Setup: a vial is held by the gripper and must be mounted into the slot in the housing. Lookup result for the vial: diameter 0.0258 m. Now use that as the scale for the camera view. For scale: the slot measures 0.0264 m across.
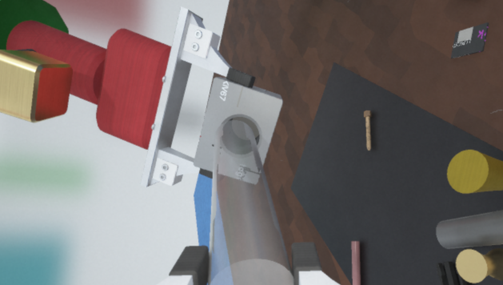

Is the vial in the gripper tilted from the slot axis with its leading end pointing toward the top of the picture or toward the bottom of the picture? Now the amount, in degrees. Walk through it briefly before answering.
Leading end at (234, 139)
50 mm back along its center line: (238, 172)
If it were straight, that would be at (222, 156)
The difference has a component of 16.3 px toward the bottom of the picture
At about 1.92 px/mm, that's 16.3 / 1.92 = 8.5 mm
Its rear end leans asin(8.5 / 50) = 10° that way, so its leading end points toward the top of the picture
So: Up, 10 deg
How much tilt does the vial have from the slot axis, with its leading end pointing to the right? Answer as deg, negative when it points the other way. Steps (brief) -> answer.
Leading end at (234, 139)
50 mm back along its center line: (238, 172)
If it were straight, that would be at (222, 156)
The difference has a component of 14.3 px to the right
At about 1.98 px/mm, that's 14.3 / 1.98 = 7.2 mm
Its rear end leans asin(7.2 / 50) = 8° that way, so its leading end points to the left
So: -8
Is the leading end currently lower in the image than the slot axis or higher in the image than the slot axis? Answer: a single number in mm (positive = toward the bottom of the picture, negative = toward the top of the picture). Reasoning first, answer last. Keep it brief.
Leading end at (234, 139), slot at (240, 136)
Gap along the axis ≈ 13.3 mm
Pushed straight in, it lands at (236, 135)
Its miss has a component of 0.9 px toward the top of the picture
Scale that way ≈ 1.46 px/mm
Offset = 0.9 / 1.46 = 0.6 mm
So: -0.6
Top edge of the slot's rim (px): (239, 117)
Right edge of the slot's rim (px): (259, 136)
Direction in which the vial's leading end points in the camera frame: [-0.17, -0.48, 0.86]
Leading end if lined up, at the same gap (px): (238, 140)
